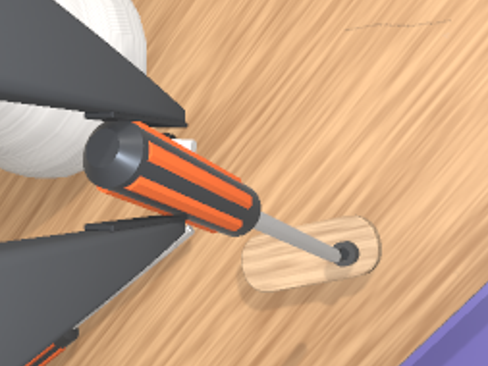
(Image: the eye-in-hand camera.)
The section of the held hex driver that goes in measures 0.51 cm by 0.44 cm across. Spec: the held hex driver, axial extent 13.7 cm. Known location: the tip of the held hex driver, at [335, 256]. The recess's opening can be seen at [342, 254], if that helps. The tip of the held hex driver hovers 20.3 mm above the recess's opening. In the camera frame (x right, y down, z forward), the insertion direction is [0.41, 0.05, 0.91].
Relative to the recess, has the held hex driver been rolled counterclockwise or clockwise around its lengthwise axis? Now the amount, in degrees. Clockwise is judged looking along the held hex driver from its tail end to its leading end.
Can't tell exactly from this view: probably between 23° clockwise and 12° counterclockwise. I'd look again from closer, or from another side.
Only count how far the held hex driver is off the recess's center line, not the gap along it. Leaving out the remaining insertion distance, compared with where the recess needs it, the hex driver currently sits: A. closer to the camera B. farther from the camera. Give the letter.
A
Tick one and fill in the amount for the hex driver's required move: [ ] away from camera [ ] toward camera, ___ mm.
Away from camera, 2.9 mm
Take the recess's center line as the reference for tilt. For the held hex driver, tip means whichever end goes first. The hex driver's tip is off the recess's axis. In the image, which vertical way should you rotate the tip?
Up
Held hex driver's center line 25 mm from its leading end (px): [311, 245]
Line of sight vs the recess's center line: 16°
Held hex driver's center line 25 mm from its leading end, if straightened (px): [313, 261]
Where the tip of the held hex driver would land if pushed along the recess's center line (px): [349, 252]
